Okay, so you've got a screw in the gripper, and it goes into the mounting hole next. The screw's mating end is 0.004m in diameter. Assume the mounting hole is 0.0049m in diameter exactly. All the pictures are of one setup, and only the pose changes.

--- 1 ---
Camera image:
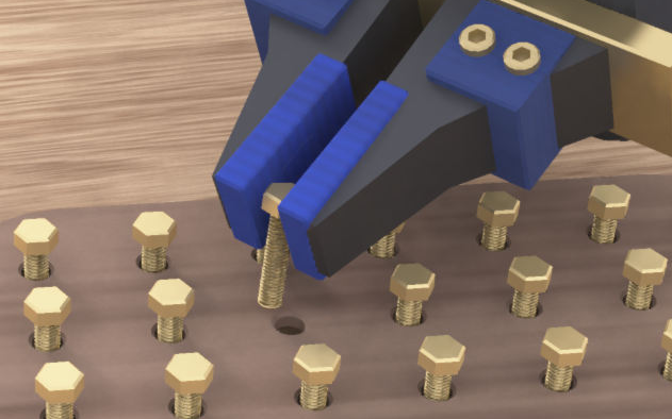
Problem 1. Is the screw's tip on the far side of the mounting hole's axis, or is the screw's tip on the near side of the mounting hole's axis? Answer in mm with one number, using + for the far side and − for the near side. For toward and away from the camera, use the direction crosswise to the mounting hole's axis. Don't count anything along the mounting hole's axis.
2

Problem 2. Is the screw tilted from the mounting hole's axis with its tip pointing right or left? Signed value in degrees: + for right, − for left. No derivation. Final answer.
-4

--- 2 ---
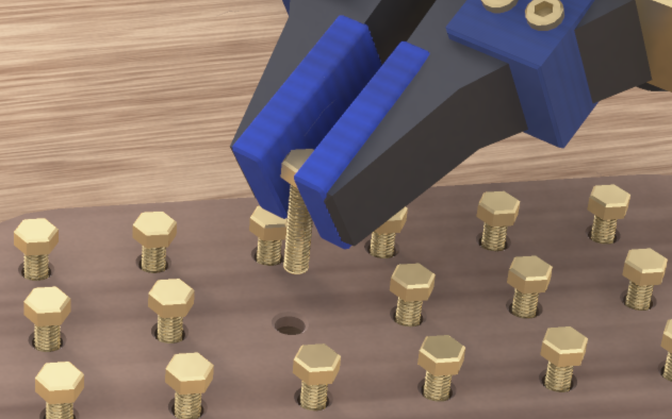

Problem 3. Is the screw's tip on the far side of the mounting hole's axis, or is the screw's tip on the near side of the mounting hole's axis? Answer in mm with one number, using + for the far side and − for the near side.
0

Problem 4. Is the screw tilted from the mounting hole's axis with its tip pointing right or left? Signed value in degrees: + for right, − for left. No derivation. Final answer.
0

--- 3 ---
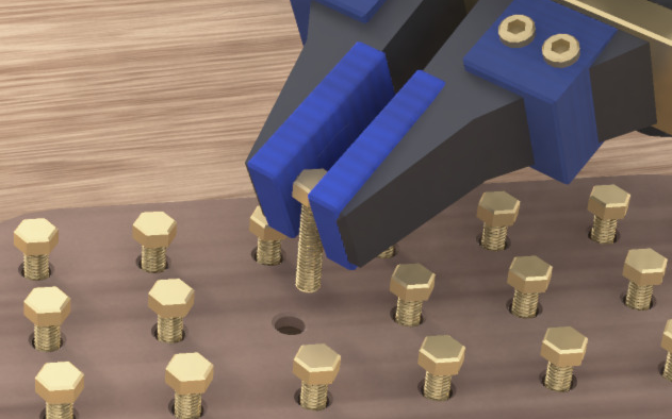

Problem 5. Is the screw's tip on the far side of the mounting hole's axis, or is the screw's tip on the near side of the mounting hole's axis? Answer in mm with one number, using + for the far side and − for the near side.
3

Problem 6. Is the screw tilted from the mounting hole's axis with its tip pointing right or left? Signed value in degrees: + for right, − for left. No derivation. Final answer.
0

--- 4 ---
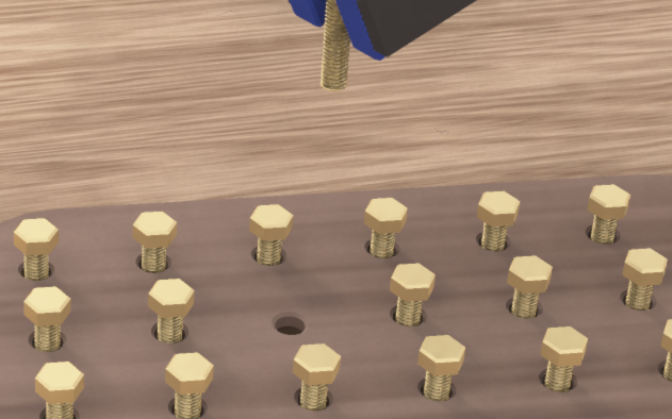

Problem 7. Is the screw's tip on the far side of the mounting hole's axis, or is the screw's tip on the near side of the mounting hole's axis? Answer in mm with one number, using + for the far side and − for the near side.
1

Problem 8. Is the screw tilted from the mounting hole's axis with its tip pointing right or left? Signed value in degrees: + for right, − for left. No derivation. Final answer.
1

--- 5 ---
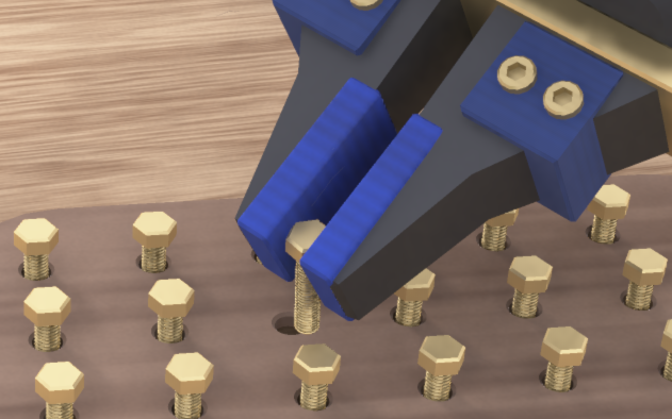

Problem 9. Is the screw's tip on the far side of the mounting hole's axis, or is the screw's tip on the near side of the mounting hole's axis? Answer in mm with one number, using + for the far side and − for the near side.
-8

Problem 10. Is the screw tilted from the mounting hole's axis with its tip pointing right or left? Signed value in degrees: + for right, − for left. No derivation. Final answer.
2

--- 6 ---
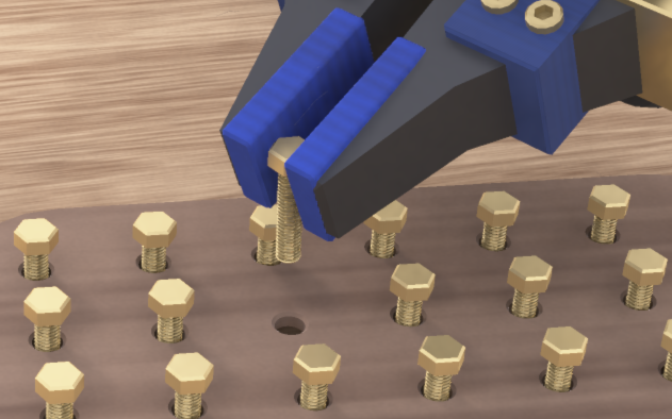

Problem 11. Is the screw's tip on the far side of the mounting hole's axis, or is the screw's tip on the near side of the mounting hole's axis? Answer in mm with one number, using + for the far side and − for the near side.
-1

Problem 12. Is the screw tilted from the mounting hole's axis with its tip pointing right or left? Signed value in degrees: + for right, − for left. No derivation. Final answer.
2

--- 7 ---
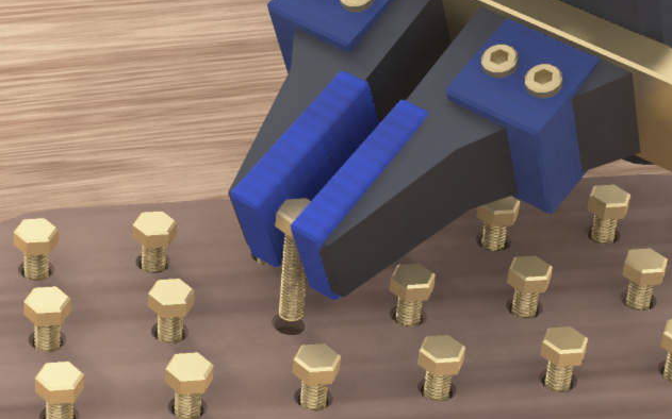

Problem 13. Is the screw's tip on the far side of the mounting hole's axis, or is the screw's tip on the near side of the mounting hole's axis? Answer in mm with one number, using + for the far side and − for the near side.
0

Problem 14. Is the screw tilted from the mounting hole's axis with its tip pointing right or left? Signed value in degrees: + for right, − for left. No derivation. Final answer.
0

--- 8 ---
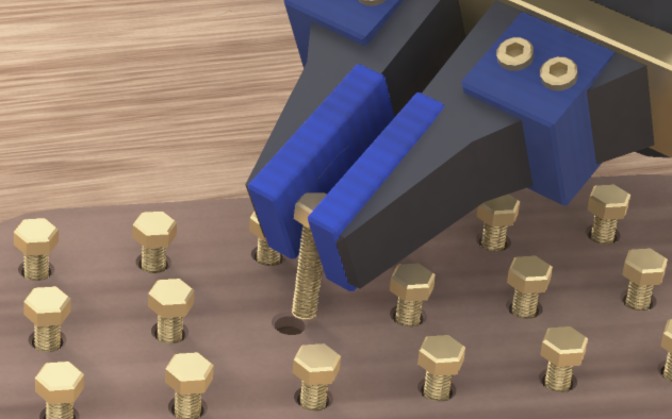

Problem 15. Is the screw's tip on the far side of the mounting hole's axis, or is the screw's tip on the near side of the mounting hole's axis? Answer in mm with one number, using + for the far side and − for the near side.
1

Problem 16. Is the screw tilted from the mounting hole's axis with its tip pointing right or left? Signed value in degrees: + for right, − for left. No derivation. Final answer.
-2
